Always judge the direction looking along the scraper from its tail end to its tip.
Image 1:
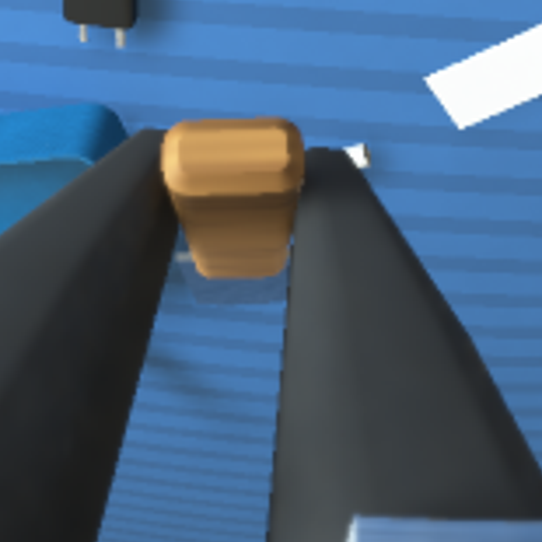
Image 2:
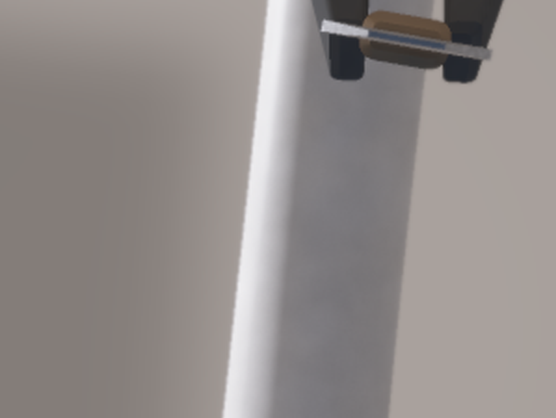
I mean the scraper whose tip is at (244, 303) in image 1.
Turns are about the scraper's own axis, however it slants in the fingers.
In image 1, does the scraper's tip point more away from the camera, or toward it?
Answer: Away
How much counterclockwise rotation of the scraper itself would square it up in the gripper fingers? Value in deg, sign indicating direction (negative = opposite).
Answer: -8.8
